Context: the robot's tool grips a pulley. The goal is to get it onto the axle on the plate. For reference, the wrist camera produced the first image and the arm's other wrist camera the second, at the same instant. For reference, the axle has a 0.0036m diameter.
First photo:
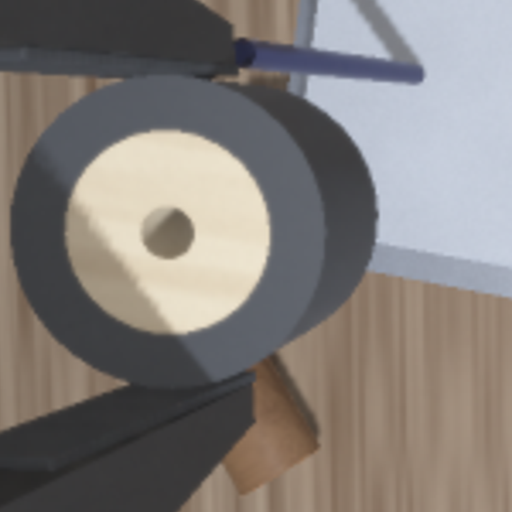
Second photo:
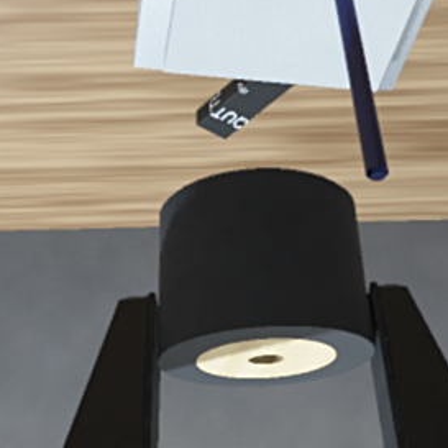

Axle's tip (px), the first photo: [238, 52]
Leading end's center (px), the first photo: [250, 214]
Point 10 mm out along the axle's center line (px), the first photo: [188, 47]
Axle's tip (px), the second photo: [377, 176]
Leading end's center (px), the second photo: [257, 209]
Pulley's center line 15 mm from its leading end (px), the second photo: [263, 309]
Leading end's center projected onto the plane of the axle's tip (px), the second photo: [255, 191]
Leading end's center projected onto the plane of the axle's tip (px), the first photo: [265, 212]

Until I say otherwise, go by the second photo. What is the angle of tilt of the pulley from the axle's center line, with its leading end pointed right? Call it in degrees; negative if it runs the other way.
1

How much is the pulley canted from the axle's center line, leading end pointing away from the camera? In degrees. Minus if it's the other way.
-10

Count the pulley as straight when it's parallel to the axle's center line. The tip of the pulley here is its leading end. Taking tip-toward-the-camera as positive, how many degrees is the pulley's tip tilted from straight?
10 degrees

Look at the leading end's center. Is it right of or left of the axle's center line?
Left

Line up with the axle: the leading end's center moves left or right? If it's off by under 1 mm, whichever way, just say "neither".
Right

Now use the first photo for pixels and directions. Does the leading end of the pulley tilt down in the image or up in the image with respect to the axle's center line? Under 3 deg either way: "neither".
neither

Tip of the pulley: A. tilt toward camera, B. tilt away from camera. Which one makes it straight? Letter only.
A
